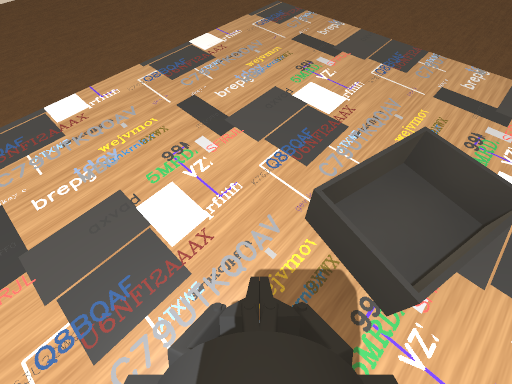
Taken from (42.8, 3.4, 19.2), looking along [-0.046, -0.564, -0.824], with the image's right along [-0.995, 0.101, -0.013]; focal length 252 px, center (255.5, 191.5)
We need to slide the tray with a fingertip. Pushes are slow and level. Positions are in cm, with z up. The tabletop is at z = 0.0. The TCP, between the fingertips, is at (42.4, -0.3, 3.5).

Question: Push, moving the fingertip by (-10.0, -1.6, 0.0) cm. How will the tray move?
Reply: It slides, and turns counterclockwise by about 15° (seen from above).

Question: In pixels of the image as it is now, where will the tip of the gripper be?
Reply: (409, 245)

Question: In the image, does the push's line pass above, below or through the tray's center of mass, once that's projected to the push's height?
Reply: Below it
